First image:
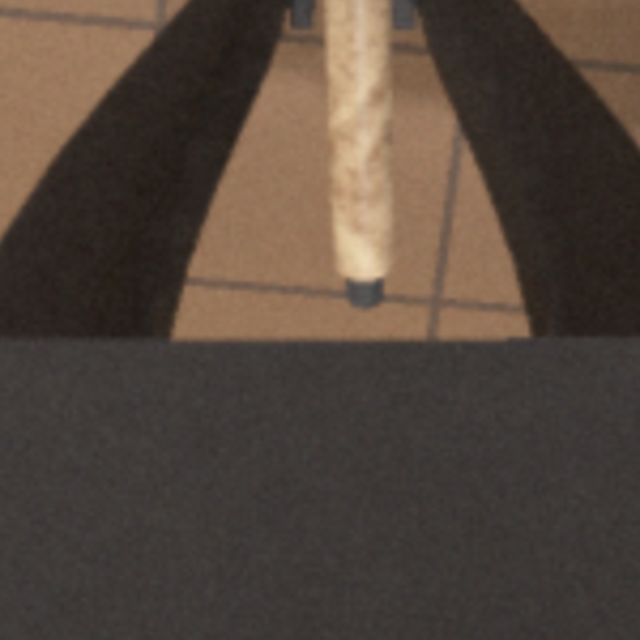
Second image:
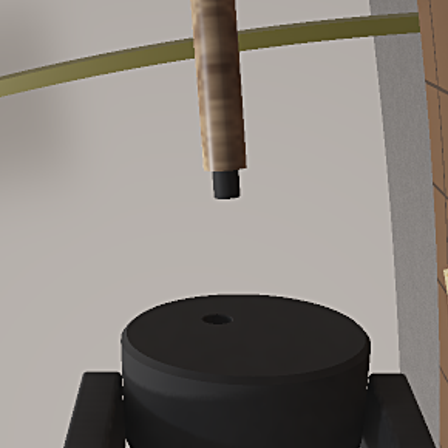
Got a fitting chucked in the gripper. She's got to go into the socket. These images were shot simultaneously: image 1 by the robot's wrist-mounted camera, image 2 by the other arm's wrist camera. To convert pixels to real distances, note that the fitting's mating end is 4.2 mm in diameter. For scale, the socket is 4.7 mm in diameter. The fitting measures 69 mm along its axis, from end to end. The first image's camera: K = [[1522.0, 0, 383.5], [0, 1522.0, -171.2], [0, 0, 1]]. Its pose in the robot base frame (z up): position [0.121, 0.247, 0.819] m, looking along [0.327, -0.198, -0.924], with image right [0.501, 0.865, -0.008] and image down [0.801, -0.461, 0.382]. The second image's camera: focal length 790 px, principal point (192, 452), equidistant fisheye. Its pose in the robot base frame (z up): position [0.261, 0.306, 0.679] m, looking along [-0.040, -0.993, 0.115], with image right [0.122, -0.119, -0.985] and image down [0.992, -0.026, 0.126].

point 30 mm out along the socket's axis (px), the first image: (390, 219)
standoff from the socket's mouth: 19.7 mm
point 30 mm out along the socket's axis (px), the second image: (218, 134)
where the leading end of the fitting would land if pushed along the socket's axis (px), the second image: (226, 313)
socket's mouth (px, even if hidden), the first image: (388, 461)
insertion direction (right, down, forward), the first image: [-0.01, 0.97, 0.23]
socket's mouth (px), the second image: (217, 319)

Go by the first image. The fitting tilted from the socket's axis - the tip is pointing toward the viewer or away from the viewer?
away
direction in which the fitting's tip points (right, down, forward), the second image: [0.08, 0.89, 0.45]
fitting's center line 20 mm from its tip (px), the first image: (360, 137)

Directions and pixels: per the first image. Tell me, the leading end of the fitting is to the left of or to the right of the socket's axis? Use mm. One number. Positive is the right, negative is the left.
-2.7

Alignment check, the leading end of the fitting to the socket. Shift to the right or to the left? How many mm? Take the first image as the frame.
2.7 mm right
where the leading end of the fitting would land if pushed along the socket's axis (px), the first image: (364, 453)
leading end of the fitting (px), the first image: (365, 298)
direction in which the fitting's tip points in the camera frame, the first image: [0.02, 0.95, 0.30]
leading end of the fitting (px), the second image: (227, 197)

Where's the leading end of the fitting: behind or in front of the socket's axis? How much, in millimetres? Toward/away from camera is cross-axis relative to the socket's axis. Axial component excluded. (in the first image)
1.4 mm behind

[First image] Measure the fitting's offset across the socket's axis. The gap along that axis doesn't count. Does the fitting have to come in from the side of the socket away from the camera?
Yes
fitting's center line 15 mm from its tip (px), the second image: (220, 103)

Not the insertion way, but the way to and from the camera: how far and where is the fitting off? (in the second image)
2.7 mm too far from the camera
